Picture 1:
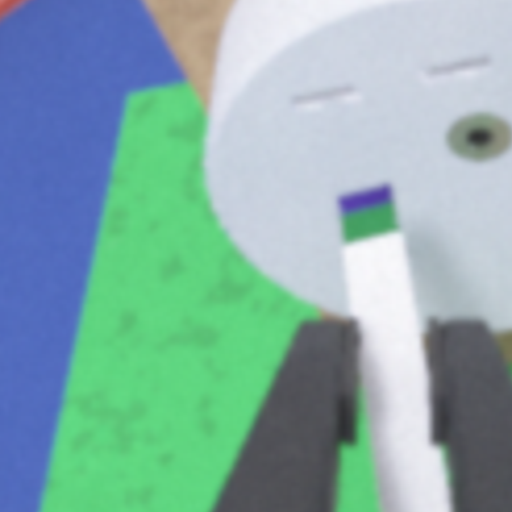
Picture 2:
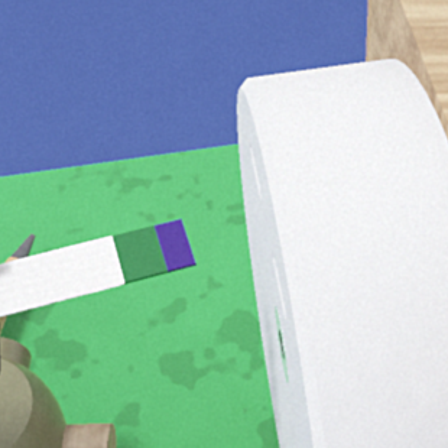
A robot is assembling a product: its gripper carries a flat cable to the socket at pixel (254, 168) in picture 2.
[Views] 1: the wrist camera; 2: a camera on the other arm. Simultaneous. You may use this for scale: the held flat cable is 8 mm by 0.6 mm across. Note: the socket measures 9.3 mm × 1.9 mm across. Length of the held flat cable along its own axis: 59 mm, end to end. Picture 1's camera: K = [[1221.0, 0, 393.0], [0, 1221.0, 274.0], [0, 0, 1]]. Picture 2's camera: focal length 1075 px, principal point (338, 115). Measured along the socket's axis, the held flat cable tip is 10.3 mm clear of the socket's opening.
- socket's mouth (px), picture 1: (324, 97)
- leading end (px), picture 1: (364, 190)
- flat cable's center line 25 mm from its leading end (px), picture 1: (385, 323)
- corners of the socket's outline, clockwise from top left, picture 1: (291, 99), (353, 86), (357, 95), (296, 108)
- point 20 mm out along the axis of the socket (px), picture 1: (318, 201)
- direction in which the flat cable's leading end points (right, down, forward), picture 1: [-0.13, -0.73, 0.67]
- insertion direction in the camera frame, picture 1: [0.00, -0.78, 0.62]
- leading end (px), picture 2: (188, 241)
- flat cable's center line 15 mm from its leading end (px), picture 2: (81, 269)
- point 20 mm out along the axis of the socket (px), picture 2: (107, 189)
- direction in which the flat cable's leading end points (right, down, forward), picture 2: [0.94, -0.22, 0.27]
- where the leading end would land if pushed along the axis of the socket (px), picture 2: (261, 230)
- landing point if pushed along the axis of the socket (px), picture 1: (365, 139)
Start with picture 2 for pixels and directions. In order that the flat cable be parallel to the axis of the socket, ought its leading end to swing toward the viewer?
yes
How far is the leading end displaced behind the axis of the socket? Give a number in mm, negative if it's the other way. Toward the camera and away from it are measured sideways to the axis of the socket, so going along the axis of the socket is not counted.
5.4
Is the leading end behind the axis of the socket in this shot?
yes
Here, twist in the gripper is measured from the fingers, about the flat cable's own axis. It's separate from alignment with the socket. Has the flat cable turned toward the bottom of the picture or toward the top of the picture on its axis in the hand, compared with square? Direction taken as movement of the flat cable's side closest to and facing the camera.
up
